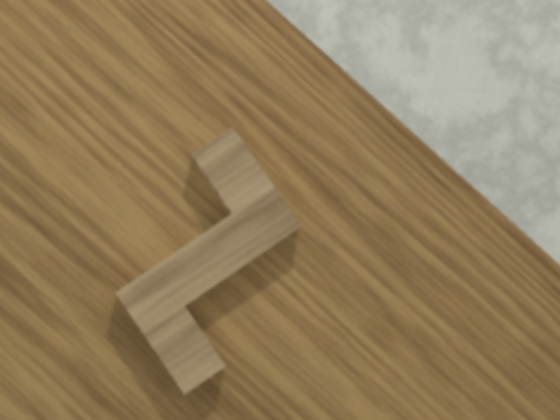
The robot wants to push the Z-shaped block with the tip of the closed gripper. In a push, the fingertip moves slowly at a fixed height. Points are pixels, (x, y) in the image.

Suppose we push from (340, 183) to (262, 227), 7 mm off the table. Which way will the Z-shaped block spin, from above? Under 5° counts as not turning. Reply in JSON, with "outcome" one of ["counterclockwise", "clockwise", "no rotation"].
{"outcome": "no rotation"}
